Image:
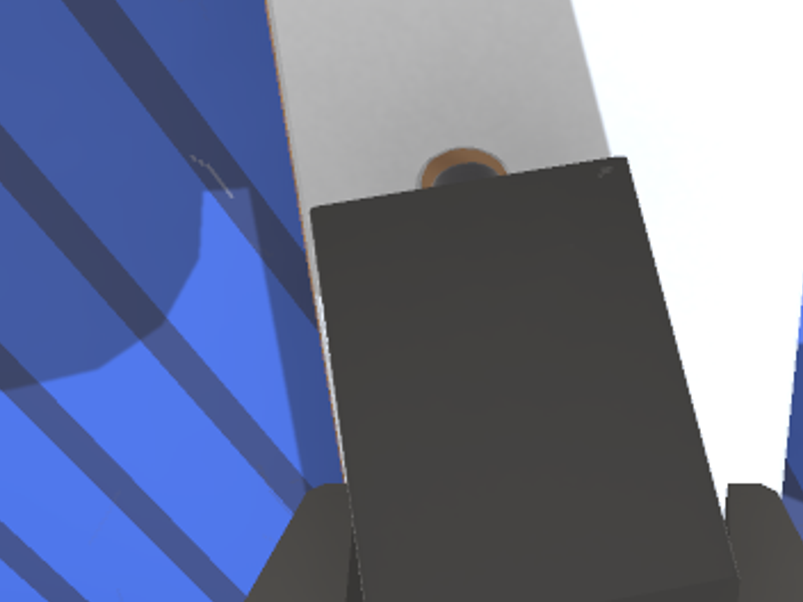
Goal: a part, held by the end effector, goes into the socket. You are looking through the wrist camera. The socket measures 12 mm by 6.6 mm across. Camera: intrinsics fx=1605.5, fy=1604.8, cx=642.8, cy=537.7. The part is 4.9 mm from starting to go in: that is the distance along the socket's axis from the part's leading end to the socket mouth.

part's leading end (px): x=470, y=210
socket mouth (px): x=467, y=220
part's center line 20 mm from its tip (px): x=517, y=441
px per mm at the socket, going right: 13.3
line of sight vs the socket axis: 34.1°
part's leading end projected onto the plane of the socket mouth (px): x=469, y=172
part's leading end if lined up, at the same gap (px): x=468, y=259
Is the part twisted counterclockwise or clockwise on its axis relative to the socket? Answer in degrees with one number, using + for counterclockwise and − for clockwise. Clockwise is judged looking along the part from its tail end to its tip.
3.7
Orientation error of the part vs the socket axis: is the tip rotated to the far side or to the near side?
near side
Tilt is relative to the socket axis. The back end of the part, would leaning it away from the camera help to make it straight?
No
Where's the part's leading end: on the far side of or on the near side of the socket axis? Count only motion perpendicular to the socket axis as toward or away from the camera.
near side
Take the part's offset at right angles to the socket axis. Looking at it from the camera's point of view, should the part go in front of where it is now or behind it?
behind
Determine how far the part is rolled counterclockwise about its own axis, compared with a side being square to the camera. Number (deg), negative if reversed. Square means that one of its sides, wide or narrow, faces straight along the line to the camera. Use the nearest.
-1.6
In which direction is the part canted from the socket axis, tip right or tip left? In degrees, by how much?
7.6° left
